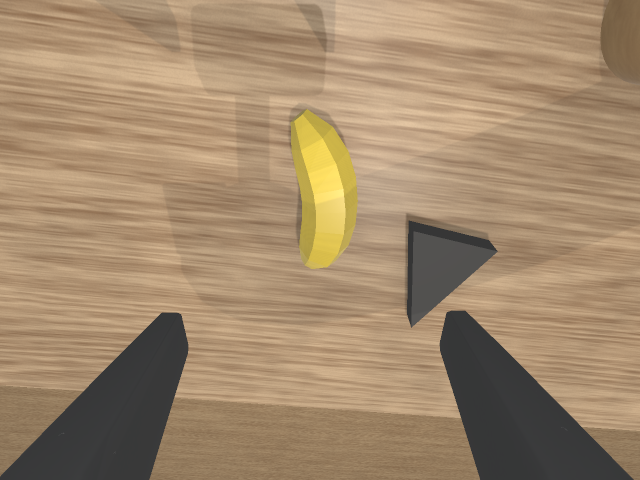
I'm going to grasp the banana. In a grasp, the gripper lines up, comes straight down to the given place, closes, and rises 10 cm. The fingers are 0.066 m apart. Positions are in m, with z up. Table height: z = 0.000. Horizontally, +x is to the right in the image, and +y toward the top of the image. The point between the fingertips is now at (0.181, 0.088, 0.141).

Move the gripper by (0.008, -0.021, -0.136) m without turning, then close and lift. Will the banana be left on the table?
No.

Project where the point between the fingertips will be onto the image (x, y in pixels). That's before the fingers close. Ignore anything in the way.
(327, 193)

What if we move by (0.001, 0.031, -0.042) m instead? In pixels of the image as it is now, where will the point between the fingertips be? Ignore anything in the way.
(317, 158)

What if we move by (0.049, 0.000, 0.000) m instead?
(504, 327)

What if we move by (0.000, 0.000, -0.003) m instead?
(314, 322)

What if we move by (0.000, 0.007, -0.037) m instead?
(314, 234)

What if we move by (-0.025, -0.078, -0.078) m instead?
(268, 334)

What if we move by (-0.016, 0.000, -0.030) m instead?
(266, 264)

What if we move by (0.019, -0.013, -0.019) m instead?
(375, 315)
